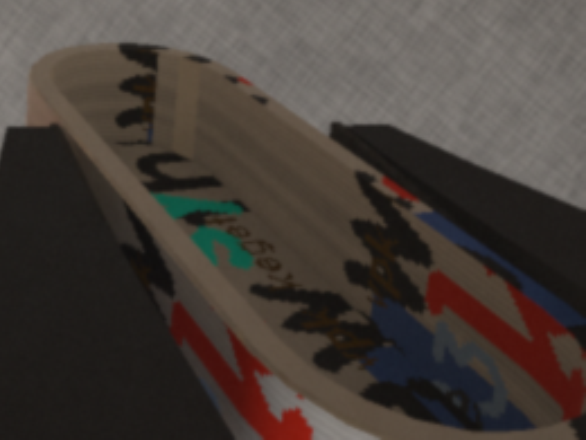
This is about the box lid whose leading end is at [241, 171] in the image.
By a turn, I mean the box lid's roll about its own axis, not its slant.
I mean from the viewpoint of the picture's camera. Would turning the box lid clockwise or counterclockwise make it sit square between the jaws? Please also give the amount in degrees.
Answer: Clockwise, 8.8°

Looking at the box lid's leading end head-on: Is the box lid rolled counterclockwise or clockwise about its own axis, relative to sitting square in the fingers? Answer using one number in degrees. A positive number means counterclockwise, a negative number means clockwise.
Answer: 8.8

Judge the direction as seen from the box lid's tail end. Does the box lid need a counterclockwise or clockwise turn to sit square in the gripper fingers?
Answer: Counterclockwise
